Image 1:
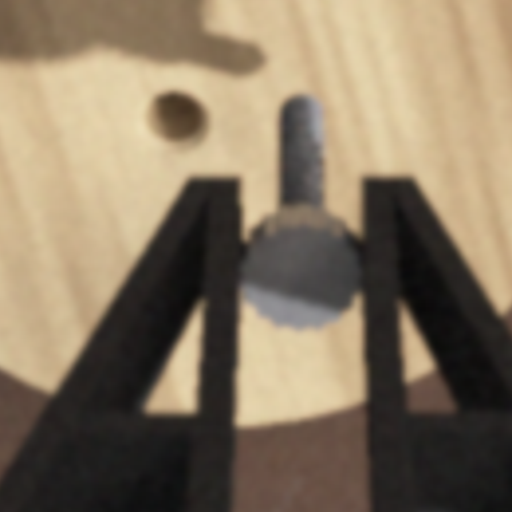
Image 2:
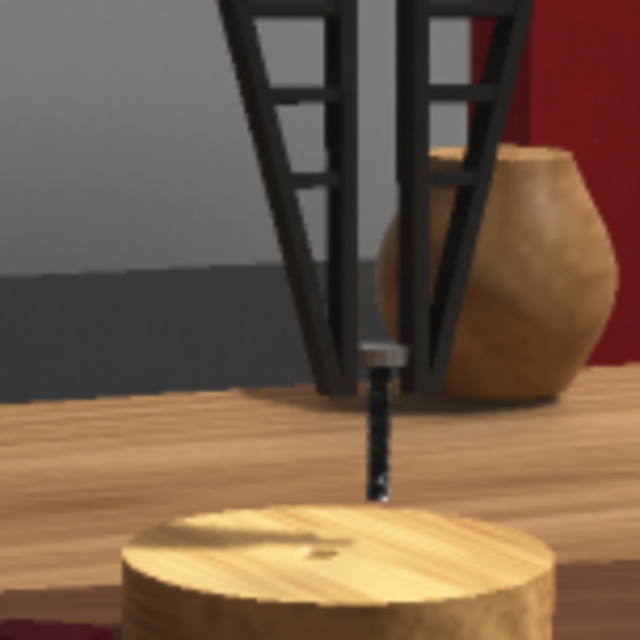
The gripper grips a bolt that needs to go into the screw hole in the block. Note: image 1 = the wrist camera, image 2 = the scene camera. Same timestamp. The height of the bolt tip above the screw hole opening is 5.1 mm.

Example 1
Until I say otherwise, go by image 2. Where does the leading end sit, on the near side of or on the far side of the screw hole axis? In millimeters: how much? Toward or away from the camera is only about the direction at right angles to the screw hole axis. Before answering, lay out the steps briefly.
Image 2: leading end at [377, 500], screw hole at [317, 553]
Image 1: leading end at [301, 112], screw hole at [173, 121]
Let g be the gap along the axis, d the offset away from image 2's camera, and s the offset to the right in image 2
s ≈ 7.0 mm
In image 2 it looks 6.4 mm out along the axis: 0.97 g + 0.22 d = 6.4
In image 1 it looks -1.3 mm out along the axis: 0.57 g - 0.81 d + 0.16 s = -1.3
Solving: g = 5.1 mm, d = 6.6 mm
So: 6.6 mm to the far side
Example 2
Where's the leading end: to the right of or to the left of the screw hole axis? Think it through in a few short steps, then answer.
Leading end at [377, 500], screw hole at [317, 553]
Gap along the axis ≈ 5.1 mm
Pushed straight in, it lands at [376, 541]
Its miss has a component of 59.4 px right
Scale that way ≈ 8.44 px/mm
Offset = 59.4 / 8.44 = 7.0 mm
So: right
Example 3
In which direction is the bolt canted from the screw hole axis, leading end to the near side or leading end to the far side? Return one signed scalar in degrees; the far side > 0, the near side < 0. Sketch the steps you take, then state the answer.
If it were straight, the bolt would be seen about 78° from end-on
It's seen about 82° from end-on
Its tail end leans 82 - 78 = 4° to the far side, so its leading end points to the near side
So: -4
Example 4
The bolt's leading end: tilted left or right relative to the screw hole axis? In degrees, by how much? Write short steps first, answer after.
Leading end at [377, 500]
10 mm back along its center line: [378, 416]
If it were straight, that would be at [379, 417]
The difference has a component of 0.7 px left
At about 8.46 px/mm, that's 0.7 / 8.46 = 0.1 mm
Its tail end leans asin(0.1 / 10) = 1° that way, so its leading end points right
So: 1 degree right
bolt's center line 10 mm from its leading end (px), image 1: [301, 198]
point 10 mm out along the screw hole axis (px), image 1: [163, 213]
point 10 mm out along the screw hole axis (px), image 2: [318, 469]
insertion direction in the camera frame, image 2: [-0.01, 0.96, 0.27]
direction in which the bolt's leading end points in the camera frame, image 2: [0.00, 0.98, 0.20]
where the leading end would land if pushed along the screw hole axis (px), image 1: [301, 68]
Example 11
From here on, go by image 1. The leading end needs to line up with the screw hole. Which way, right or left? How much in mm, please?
8.4 mm left
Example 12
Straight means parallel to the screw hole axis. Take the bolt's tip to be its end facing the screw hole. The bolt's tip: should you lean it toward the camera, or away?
toward
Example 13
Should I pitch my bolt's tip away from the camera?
No.
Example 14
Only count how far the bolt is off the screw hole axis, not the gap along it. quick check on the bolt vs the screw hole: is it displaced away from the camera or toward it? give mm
toward the camera, 4.8 mm
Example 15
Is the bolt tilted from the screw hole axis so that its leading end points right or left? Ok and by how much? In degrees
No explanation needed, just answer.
0 degrees
